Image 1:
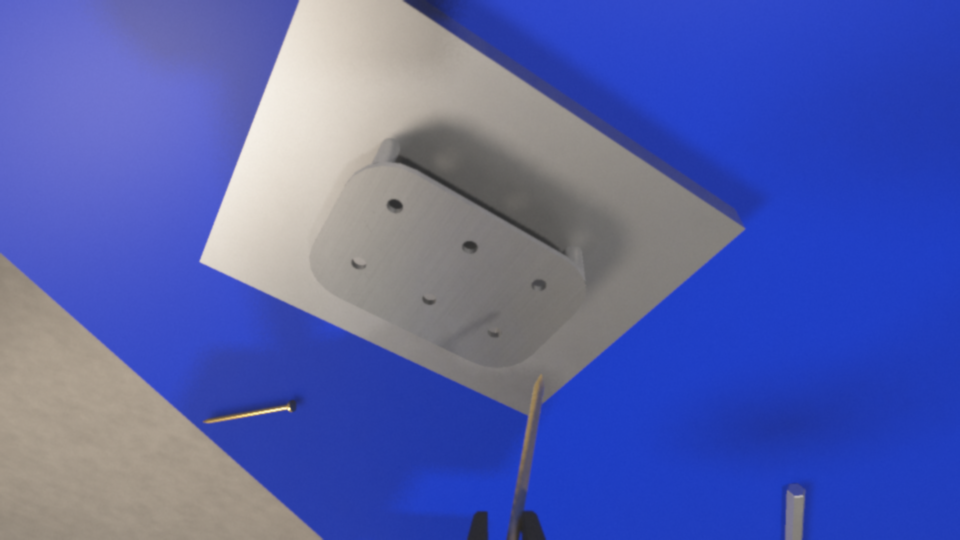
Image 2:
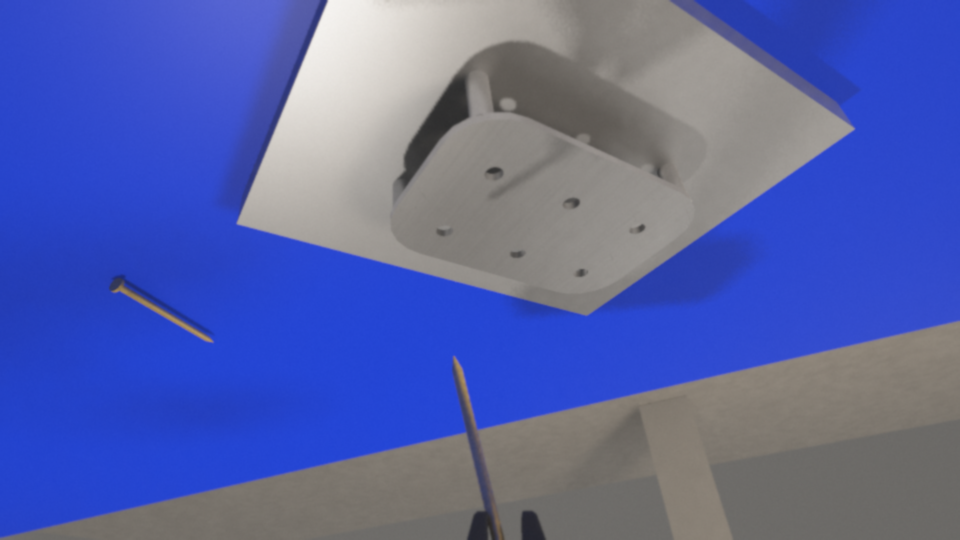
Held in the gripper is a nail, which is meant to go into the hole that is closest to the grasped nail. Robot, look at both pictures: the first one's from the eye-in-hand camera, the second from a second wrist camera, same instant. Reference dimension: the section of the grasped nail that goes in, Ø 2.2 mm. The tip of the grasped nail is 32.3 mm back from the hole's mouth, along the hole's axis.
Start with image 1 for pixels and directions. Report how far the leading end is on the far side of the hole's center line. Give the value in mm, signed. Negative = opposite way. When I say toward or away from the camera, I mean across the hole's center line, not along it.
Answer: -1.4
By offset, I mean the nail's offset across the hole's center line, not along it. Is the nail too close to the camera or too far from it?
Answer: Too close
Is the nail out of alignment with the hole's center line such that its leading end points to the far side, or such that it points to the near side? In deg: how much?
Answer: 2 deg to the near side
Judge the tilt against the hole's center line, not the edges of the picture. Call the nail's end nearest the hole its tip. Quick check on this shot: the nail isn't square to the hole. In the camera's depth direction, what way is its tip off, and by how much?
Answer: Toward the camera, 2°
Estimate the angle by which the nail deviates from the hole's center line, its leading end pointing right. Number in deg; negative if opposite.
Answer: 9
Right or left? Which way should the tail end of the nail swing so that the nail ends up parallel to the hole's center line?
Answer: Right
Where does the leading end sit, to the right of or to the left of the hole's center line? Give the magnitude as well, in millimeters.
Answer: 0.1 mm right
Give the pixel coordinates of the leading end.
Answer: (541, 374)
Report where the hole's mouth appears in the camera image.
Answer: (538, 285)
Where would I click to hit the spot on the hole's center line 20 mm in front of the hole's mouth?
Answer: (540, 338)
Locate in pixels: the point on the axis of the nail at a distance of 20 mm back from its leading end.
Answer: (527, 455)
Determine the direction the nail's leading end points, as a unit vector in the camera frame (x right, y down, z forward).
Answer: [0.22, -0.63, 0.74]
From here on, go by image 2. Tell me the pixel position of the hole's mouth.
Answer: (444, 231)
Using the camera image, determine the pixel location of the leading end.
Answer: (453, 356)
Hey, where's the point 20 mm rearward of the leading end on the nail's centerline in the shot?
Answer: (476, 448)
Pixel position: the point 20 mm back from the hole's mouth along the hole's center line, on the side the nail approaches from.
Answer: (449, 302)
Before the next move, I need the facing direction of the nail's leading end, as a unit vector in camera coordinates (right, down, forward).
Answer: [-0.23, -0.77, 0.59]
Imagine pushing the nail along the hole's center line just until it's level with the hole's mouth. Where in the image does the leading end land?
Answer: (444, 234)
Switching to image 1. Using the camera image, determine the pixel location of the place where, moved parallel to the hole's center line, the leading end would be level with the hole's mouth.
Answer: (539, 281)
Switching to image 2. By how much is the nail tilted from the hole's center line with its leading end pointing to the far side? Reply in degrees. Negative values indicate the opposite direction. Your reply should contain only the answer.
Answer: 3
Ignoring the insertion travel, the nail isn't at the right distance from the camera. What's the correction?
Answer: Bring it closer to the camera.
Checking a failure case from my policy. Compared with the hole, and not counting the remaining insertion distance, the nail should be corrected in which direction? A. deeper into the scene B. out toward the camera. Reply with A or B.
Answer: B
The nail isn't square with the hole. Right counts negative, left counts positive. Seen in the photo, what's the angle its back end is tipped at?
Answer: -8°
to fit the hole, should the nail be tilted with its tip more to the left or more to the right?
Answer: right
